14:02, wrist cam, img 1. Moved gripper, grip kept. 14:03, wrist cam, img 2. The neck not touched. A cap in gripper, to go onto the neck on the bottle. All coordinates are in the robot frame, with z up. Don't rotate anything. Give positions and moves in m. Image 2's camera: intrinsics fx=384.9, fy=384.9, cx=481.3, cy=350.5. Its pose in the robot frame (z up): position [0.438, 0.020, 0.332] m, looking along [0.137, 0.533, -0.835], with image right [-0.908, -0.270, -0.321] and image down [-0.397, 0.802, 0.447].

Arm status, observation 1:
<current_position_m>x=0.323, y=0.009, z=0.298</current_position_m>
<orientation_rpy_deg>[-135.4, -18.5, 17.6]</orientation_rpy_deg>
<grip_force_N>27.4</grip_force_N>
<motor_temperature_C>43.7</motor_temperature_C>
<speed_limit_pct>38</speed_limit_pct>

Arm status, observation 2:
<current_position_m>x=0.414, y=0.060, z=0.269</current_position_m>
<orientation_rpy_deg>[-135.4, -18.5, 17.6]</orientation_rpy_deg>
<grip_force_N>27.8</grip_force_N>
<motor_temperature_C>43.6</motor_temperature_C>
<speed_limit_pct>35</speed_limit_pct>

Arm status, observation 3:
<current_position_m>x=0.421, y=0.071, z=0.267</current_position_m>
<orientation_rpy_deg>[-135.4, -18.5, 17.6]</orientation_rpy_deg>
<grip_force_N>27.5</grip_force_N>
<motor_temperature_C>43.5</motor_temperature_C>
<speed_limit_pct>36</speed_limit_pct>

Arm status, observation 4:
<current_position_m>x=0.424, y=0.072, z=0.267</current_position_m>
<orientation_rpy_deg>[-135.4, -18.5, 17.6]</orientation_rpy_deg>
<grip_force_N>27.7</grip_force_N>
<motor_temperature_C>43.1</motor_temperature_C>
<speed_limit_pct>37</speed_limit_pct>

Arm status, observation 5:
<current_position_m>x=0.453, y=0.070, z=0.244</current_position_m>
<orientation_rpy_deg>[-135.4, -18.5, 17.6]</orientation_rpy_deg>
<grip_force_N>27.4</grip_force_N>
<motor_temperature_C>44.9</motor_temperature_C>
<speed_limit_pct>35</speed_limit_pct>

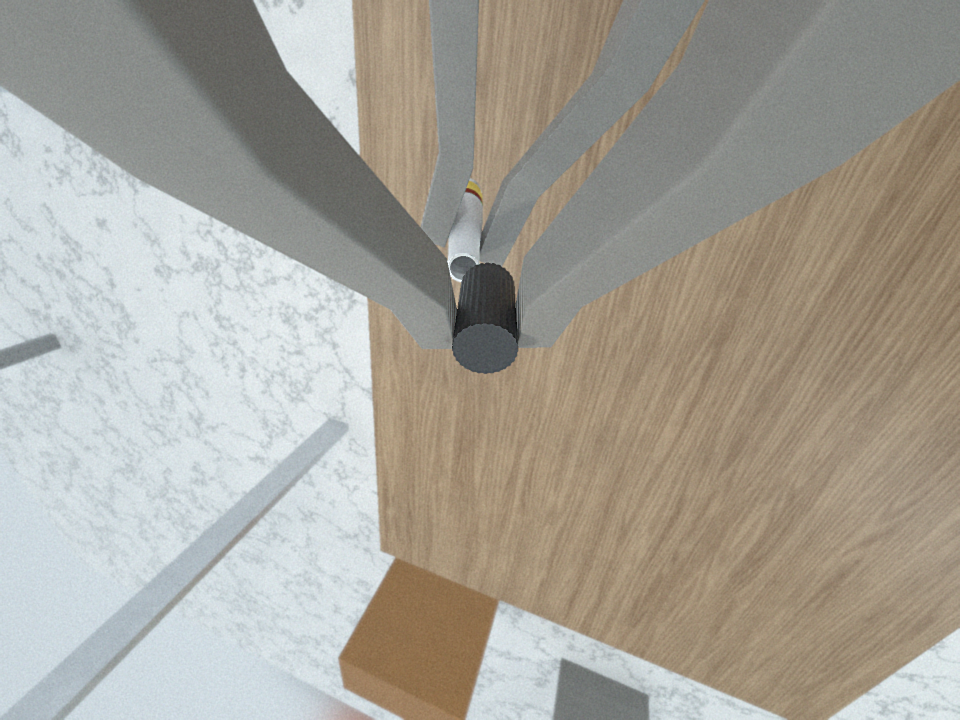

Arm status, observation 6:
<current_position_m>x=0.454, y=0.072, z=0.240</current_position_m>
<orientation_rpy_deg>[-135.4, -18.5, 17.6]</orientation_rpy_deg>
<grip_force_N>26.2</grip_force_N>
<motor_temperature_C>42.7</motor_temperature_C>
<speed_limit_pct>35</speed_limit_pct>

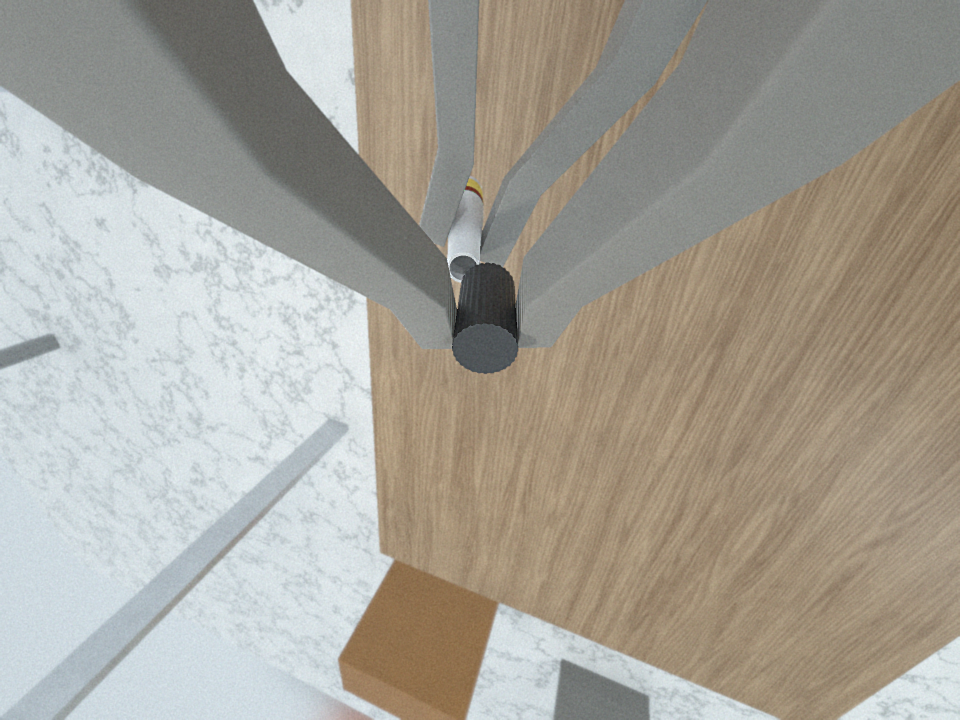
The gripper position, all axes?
x=0.454, y=0.072, z=0.240

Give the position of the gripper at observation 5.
x=0.453, y=0.070, z=0.244
